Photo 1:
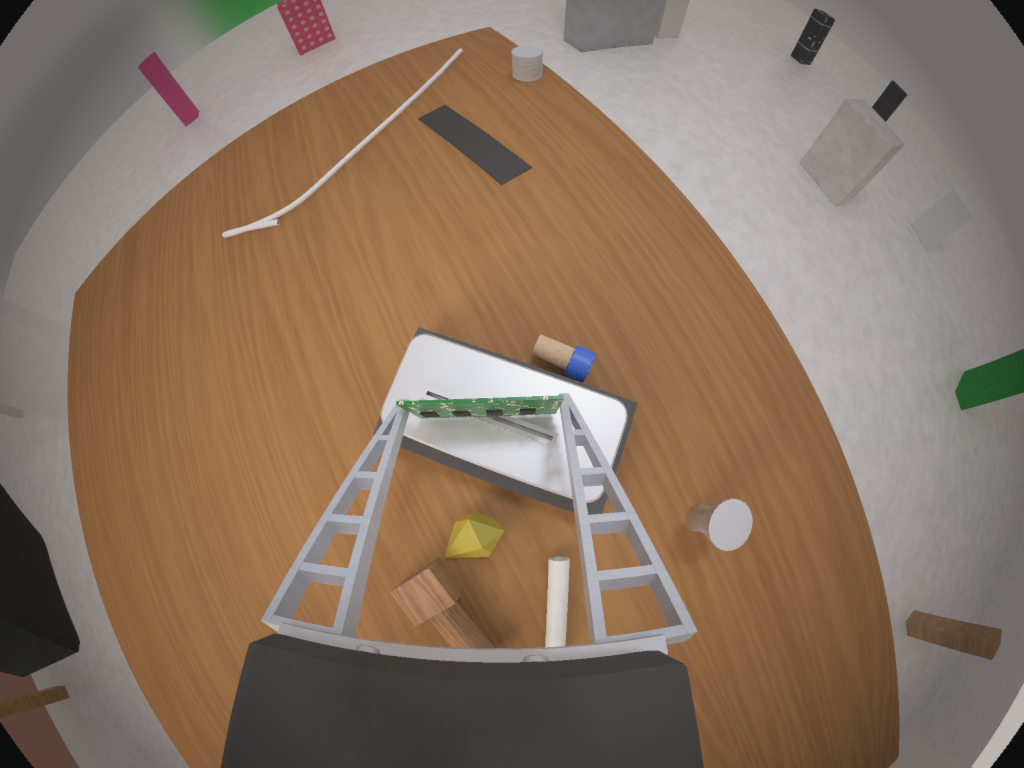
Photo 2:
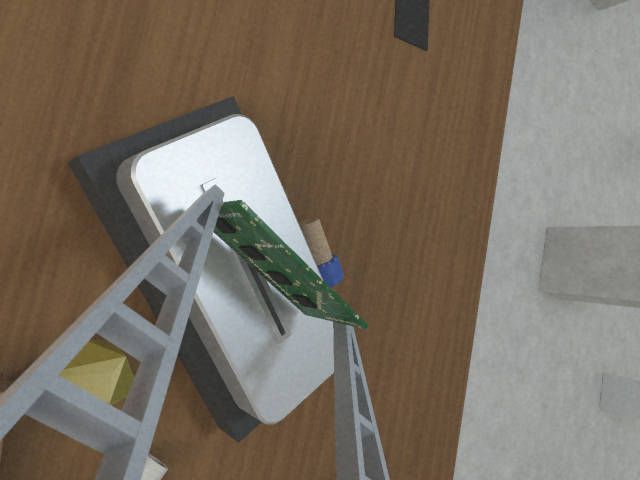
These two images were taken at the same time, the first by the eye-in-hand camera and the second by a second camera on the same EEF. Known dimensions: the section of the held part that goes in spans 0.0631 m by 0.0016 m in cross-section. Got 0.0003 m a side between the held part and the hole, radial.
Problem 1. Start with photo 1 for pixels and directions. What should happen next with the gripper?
Turn the held part 22° clockwise, as seen from its back end. Then push it straight in.
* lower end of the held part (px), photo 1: [487, 414]
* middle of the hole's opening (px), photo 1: [487, 415]
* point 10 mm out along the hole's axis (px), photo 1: [485, 412]
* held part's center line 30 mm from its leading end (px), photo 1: [479, 403]
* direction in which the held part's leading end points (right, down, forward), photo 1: [0.03, 0.23, 0.97]
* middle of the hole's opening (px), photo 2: [250, 264]
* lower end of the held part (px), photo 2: [252, 265]
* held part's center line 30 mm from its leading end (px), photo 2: [299, 270]
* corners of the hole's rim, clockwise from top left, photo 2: [211, 189], [216, 187], [285, 331], [281, 335]
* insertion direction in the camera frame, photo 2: [-0.61, -0.01, 0.79]
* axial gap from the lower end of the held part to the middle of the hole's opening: 2.0 mm
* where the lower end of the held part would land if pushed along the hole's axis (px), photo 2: [250, 264]
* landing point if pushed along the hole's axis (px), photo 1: [487, 415]
